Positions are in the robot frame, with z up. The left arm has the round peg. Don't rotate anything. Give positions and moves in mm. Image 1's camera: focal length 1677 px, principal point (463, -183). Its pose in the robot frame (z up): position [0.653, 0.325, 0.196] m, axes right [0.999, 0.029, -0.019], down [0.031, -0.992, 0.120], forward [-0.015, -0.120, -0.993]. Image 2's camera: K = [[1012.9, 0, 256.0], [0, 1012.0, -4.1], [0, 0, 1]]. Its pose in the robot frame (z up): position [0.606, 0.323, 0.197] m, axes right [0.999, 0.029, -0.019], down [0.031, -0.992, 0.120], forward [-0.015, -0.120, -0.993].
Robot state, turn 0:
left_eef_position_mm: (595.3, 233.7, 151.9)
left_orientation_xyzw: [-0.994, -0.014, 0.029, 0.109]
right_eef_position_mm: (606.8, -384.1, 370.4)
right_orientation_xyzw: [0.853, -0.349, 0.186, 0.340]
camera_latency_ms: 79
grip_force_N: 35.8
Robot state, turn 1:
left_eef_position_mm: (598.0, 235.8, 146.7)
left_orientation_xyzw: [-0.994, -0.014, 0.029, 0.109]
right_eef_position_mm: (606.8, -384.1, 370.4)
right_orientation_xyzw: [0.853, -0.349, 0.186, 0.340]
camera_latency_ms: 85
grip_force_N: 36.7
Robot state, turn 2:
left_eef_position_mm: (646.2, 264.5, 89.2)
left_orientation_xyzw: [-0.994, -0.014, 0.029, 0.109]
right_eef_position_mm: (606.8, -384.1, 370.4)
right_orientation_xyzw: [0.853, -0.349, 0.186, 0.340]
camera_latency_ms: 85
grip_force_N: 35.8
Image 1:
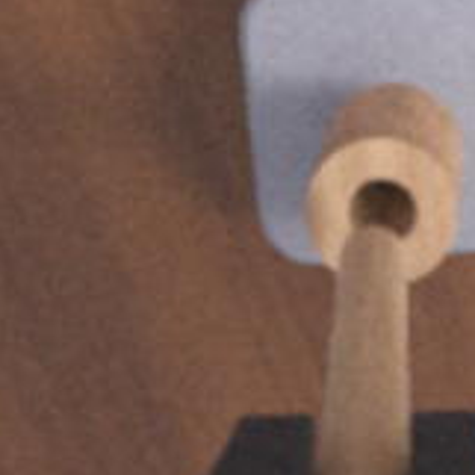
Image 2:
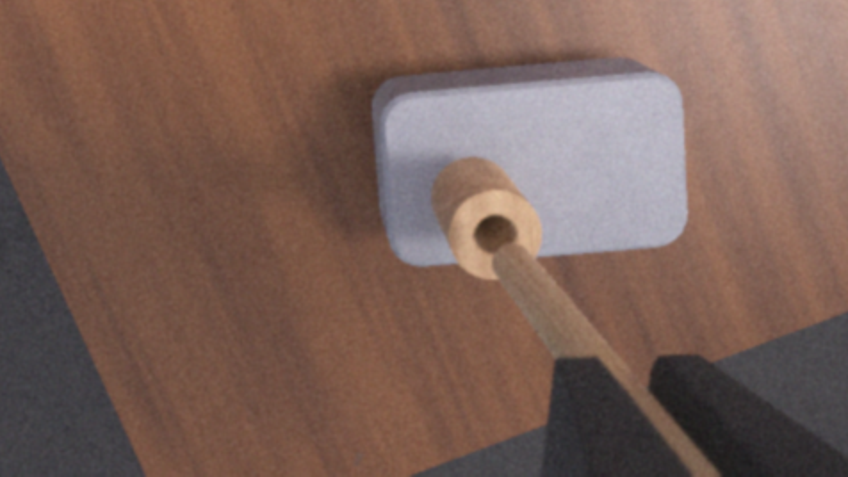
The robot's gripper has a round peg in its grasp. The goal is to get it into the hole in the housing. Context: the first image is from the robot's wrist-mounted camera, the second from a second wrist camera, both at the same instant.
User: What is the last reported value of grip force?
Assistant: 35.8 N
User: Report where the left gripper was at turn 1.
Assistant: (598.0, 235.8, 146.7)
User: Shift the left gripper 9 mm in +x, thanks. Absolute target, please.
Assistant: (655.2, 264.5, 89.2)
